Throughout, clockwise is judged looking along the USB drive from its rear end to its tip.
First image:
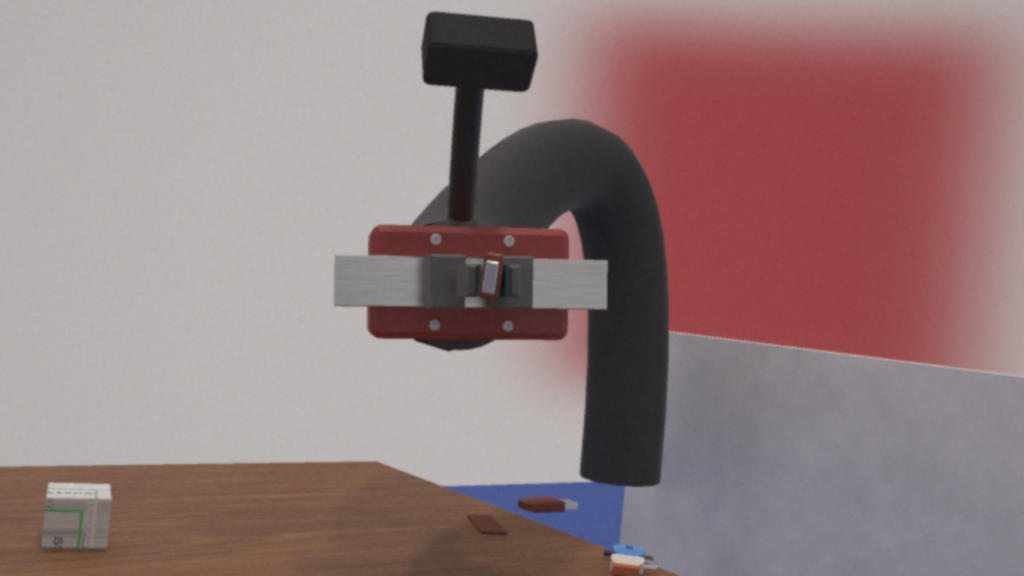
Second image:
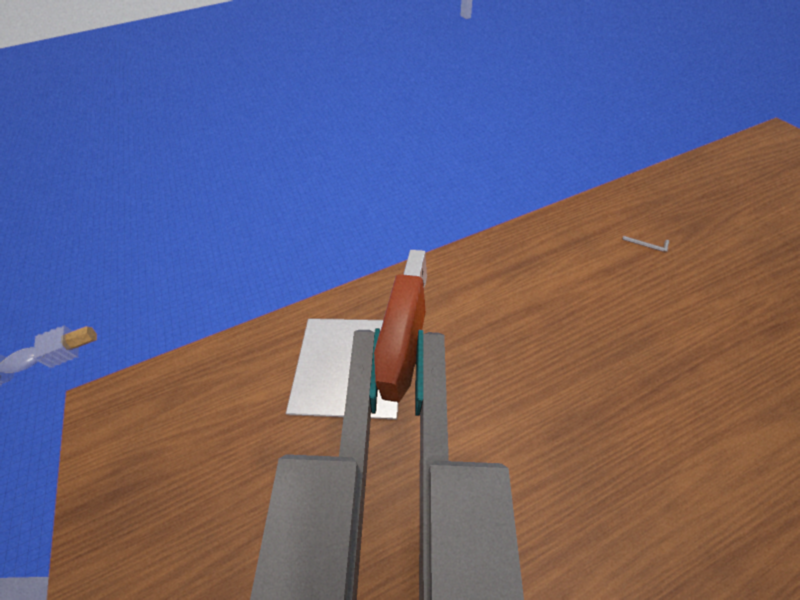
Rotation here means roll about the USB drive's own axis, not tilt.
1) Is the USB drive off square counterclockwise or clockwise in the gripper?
counterclockwise
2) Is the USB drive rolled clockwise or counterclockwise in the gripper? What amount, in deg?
counterclockwise, 7 deg
